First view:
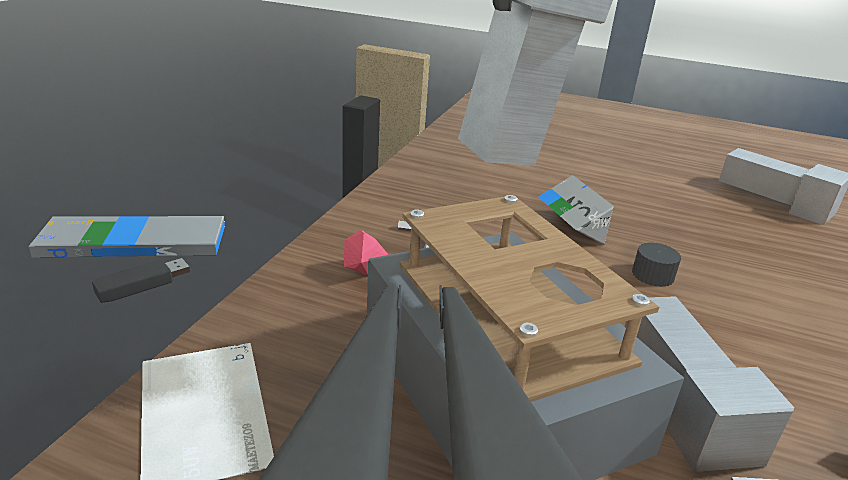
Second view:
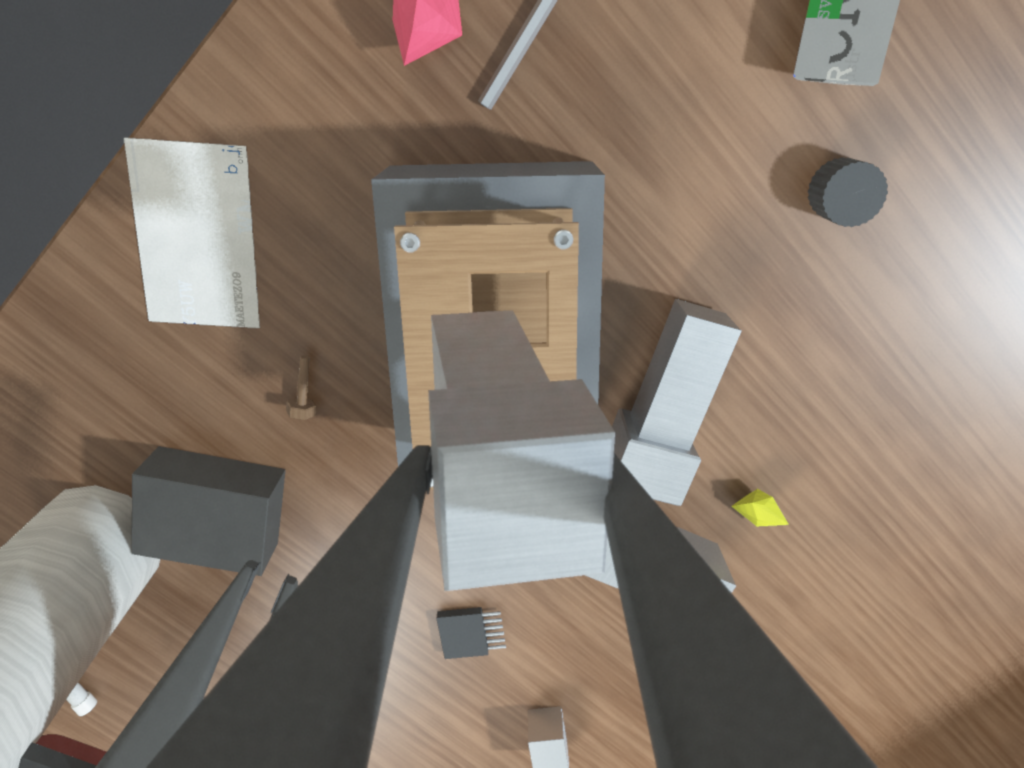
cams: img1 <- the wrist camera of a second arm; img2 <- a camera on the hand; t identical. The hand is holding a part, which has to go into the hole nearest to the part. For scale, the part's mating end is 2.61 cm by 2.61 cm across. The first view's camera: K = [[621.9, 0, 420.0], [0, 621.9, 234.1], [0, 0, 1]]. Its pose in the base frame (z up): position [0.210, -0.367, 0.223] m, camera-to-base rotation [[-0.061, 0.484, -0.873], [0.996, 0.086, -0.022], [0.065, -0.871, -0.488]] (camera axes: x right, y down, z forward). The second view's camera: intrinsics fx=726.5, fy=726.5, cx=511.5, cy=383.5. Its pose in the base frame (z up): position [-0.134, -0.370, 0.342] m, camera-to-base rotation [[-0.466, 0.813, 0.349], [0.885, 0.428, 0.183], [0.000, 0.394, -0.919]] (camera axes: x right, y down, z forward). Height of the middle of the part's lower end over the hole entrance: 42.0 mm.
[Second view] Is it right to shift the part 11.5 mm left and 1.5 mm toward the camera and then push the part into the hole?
No. That move goes the wrong way. Swing the part's rear end 10° left, pivoting on its tip. Shift the part 11.5 mm right and 1.5 mm toward the camera. Then guide it straight in.
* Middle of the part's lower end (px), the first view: (495, 152)
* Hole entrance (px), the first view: (505, 229)
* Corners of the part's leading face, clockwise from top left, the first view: (457, 138), (504, 142), (534, 165), (485, 162)
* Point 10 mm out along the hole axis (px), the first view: (507, 211)
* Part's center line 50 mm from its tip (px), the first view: (531, 40)
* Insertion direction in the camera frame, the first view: [-0.06, 0.87, 0.49]
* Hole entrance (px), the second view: (509, 310)
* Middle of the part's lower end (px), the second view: (473, 350)
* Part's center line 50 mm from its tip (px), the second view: (496, 423)
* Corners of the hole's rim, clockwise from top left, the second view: (470, 274), (546, 273), (546, 344), (473, 345)
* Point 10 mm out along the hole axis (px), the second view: (509, 318)
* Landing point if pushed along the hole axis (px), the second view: (478, 311)
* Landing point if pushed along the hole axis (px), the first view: (485, 233)
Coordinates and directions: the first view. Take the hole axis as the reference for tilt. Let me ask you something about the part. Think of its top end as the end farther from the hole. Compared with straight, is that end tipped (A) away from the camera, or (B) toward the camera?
A
